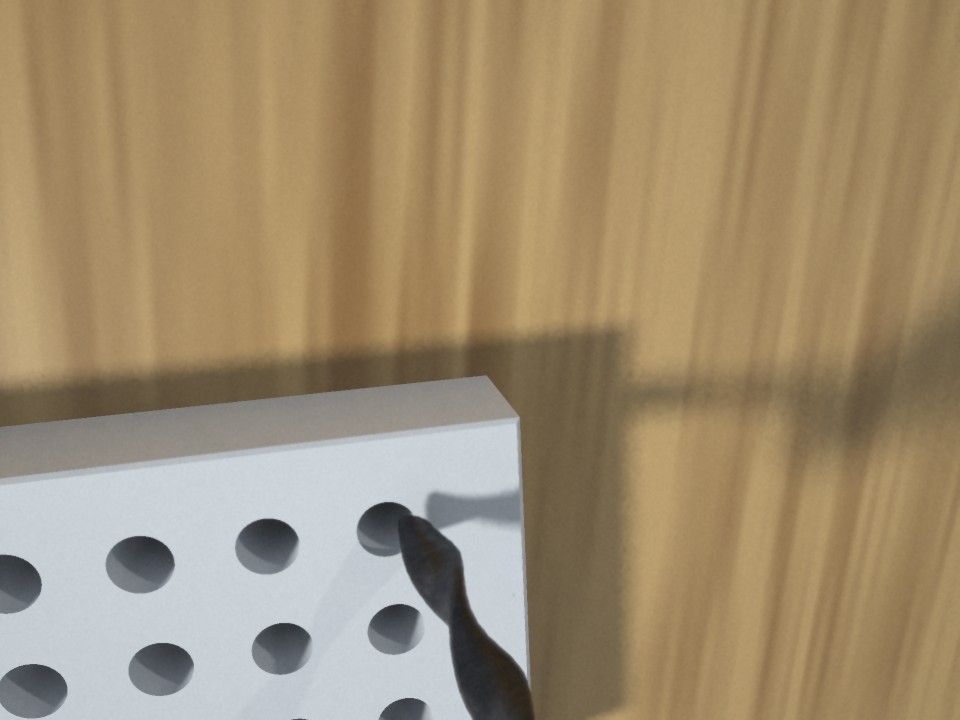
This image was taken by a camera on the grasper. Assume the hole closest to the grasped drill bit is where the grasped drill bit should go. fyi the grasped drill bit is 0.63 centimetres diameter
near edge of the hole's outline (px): x=382, y=502
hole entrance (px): x=387, y=529
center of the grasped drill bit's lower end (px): x=416, y=527
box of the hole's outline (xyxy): [356, 501, 417, 556]
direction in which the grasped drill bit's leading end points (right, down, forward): [-0.41, -0.52, 0.75]
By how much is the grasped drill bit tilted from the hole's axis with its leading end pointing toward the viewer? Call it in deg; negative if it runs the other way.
21
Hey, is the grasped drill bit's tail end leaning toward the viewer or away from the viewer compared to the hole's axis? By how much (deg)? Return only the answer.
away, 21°
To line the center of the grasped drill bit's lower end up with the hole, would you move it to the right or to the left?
left
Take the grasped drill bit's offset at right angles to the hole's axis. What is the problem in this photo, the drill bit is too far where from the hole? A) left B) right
B
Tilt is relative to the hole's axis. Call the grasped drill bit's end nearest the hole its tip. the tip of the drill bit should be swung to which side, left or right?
right
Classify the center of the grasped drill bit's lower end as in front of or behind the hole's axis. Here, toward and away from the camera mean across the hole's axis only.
in front
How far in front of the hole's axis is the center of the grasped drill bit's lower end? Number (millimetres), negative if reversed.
1
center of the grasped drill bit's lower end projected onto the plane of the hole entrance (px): x=414, y=518
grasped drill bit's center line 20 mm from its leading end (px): x=487, y=673
